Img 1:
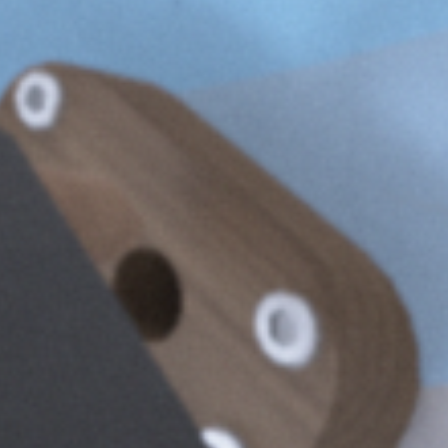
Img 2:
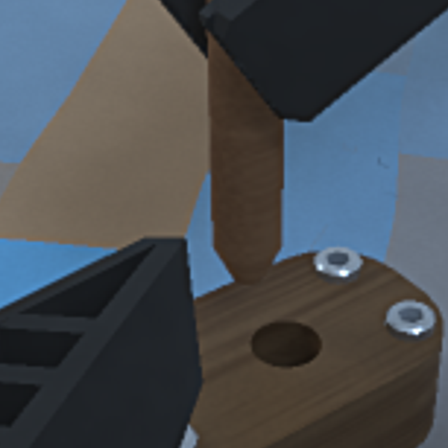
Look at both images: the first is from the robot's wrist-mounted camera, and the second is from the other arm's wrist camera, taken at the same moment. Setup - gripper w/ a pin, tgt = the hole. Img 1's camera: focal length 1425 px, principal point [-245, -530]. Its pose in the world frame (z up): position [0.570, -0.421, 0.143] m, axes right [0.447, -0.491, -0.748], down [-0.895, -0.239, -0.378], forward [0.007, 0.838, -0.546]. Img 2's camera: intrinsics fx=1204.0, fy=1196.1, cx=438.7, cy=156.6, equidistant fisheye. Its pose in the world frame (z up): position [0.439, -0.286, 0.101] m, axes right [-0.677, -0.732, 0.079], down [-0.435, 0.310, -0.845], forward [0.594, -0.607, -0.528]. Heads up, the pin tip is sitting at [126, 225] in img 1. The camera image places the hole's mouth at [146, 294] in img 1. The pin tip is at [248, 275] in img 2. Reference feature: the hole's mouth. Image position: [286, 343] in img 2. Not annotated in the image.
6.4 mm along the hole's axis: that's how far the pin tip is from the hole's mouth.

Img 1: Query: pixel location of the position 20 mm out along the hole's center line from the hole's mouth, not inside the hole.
[6, 279]

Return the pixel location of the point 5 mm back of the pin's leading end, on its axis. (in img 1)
[91, 220]

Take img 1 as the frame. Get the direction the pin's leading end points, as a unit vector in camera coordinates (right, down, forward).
[0.76, 0.37, 0.54]

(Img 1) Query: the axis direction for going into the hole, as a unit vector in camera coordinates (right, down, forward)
[0.75, 0.38, 0.55]

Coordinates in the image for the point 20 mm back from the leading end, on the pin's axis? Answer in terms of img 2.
[246, 119]

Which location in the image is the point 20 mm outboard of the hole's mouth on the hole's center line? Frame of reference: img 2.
[287, 193]

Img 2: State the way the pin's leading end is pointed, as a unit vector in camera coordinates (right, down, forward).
[-0.08, 0.84, 0.54]

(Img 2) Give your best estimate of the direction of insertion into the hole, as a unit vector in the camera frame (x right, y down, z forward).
[-0.08, 0.85, 0.53]

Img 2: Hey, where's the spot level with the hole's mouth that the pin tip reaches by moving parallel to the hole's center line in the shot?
[248, 319]

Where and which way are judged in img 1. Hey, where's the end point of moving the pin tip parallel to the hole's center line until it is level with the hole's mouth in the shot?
[167, 231]

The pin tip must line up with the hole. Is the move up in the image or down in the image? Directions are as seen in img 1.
down

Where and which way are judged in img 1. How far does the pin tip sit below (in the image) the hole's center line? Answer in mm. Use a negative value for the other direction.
-5

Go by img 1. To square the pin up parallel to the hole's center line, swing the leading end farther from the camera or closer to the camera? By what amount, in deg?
farther, 1°

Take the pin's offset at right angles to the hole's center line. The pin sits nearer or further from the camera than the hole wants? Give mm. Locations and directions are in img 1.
Nearer, 2 mm.

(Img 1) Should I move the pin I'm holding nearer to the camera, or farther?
I should move it farther.
